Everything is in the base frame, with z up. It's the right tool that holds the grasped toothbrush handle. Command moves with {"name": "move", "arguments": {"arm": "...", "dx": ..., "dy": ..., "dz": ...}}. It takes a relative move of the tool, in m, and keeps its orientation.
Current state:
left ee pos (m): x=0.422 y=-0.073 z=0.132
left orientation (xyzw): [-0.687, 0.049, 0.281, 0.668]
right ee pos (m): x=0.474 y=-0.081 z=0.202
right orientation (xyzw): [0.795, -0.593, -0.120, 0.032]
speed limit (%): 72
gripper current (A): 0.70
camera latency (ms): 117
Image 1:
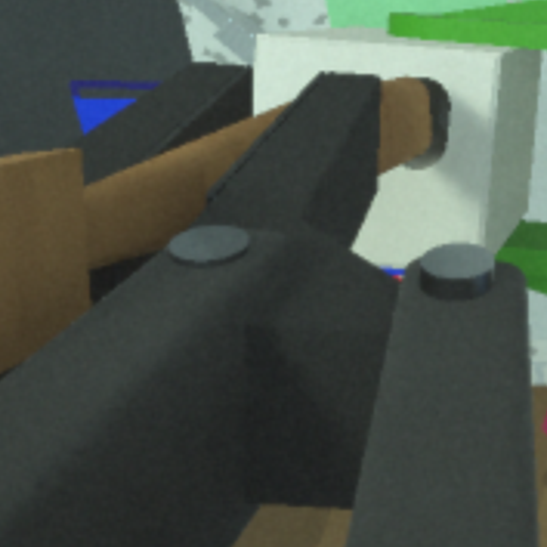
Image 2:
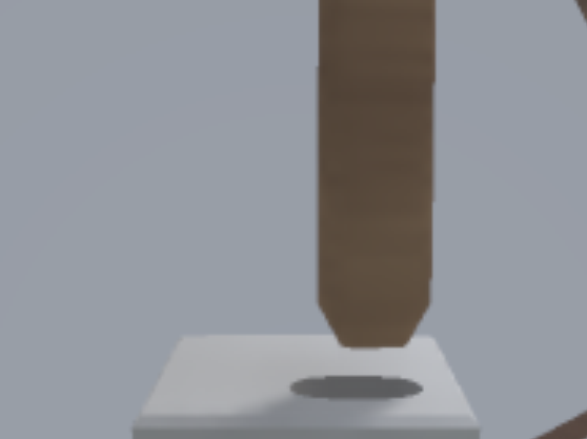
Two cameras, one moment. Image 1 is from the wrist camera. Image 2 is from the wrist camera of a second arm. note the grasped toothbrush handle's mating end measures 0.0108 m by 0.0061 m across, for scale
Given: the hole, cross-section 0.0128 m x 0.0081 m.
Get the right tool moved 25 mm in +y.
{"name": "move", "arguments": {"arm": "right", "dx": 0.000, "dy": 0.025, "dz": 0.000}}
